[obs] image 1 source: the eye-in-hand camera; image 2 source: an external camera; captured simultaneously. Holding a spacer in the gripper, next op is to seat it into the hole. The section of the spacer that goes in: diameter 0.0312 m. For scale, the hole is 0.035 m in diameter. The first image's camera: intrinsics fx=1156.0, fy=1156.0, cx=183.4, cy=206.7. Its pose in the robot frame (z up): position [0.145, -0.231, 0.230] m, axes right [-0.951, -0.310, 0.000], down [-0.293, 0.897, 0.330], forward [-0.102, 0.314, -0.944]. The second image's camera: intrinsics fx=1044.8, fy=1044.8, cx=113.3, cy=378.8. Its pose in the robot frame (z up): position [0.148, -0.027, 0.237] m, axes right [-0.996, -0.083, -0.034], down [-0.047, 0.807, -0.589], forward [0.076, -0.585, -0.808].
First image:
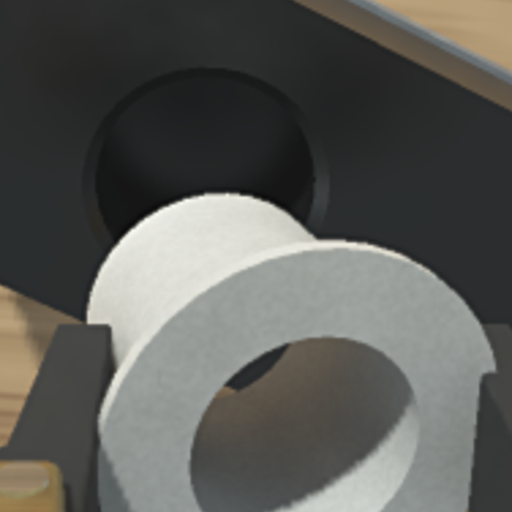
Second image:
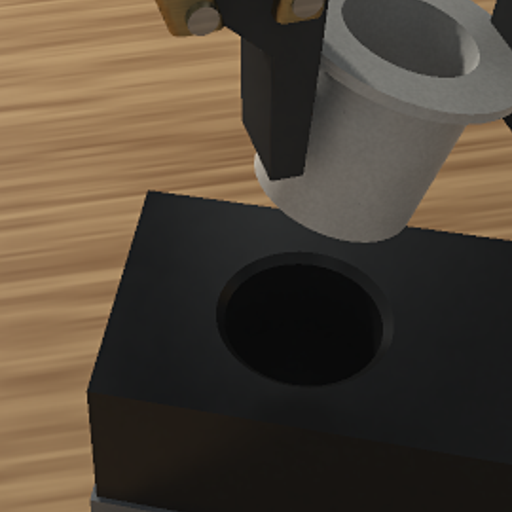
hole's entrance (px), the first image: [205, 188]
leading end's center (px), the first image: [210, 313]
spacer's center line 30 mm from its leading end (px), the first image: [297, 434]
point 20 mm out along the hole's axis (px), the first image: [208, 233]
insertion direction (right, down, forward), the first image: [0.00, -0.33, 0.94]
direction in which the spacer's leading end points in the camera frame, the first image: [-0.27, -0.32, 0.91]
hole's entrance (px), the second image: [304, 316]
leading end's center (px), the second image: [333, 183]
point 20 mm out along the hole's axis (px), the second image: [315, 254]
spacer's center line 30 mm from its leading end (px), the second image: [403, 46]
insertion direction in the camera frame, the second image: [0.03, 0.59, 0.81]
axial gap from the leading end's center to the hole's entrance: 41.9 mm
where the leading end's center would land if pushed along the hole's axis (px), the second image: [307, 324]
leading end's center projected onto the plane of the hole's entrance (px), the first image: [204, 202]

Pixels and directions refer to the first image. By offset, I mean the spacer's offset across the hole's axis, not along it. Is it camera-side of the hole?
No.

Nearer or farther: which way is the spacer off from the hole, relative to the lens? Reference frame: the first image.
Farther

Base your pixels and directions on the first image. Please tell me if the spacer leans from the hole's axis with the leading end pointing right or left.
left
